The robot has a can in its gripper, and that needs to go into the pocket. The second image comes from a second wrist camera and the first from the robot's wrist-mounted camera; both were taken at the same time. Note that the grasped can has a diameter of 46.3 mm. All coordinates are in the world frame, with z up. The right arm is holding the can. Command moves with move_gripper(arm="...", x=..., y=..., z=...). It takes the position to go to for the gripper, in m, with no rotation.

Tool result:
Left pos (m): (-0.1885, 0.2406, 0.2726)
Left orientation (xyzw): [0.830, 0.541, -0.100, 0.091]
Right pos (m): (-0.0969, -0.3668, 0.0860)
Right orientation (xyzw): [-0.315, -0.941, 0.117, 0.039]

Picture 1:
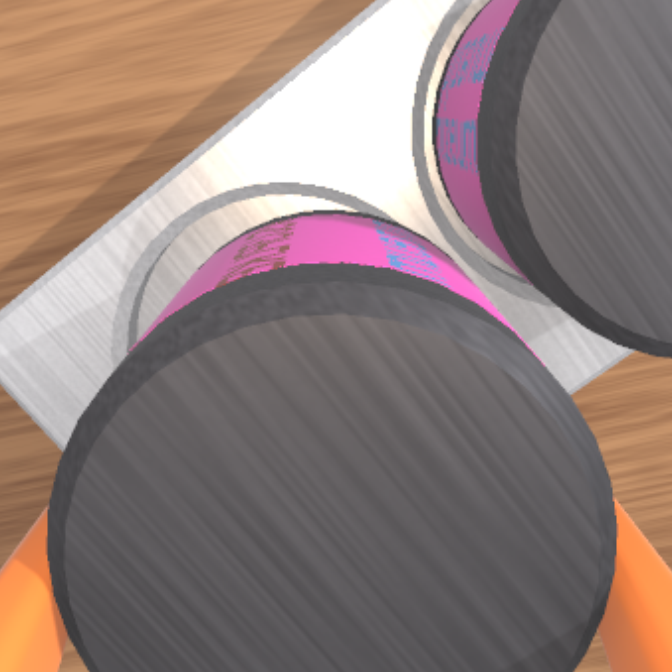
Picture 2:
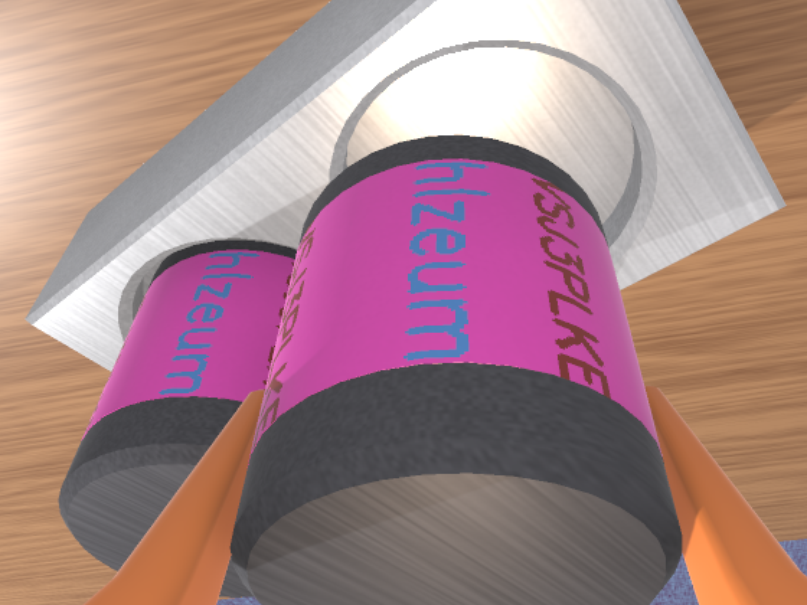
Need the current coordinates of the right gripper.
(-0.0969, -0.3668, 0.0860)
